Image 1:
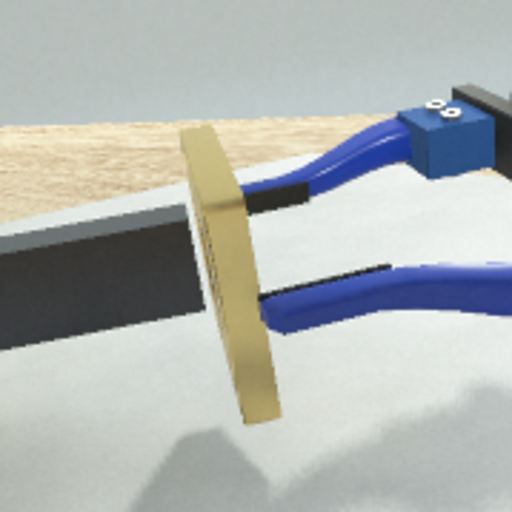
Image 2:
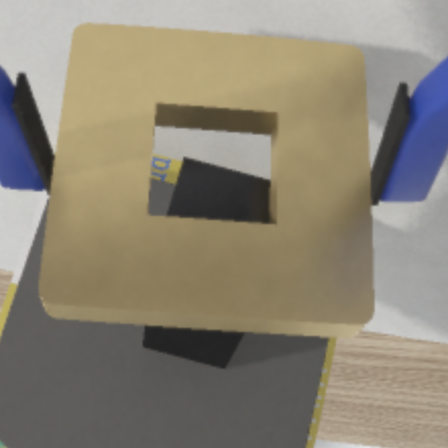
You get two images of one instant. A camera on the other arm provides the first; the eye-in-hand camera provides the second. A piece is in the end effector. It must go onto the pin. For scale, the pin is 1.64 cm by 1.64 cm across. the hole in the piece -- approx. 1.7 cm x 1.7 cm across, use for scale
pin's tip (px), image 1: (195, 254)
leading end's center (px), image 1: (209, 270)
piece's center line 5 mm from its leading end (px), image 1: (236, 264)
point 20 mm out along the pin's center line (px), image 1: (305, 234)
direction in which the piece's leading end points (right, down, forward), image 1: [-0.97, 0.21, -0.11]
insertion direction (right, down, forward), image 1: [-0.98, 0.19, -0.09]
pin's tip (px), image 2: (225, 220)
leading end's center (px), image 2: (210, 183)
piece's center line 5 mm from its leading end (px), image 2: (213, 167)
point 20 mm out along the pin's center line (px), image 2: (246, 154)
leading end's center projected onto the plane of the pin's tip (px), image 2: (209, 188)
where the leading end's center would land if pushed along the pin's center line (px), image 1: (199, 272)

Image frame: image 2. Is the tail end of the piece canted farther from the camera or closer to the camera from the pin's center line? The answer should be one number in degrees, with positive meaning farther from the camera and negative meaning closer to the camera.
-0.9

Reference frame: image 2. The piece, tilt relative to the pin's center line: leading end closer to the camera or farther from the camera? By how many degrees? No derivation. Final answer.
farther, 0.9°

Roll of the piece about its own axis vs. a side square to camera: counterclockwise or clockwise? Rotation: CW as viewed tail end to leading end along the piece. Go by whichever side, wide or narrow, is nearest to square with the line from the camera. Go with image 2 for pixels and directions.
counterclockwise

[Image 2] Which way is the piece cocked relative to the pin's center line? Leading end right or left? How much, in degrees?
right, 1.3°

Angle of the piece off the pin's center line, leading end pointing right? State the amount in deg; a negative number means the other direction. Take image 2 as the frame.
1.3

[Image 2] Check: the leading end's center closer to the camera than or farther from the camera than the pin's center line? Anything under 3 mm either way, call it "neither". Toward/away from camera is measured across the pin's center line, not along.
farther

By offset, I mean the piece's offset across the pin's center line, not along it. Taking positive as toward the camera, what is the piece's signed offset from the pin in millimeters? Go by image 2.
-4.1 mm

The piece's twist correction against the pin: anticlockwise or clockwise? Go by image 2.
The twist correction is clockwise.

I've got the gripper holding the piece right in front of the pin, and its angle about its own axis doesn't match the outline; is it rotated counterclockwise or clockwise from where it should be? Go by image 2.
It's rotated 11.3° counterclockwise from where it should be.

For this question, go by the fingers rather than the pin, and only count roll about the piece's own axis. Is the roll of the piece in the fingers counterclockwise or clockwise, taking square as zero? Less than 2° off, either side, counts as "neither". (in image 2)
neither
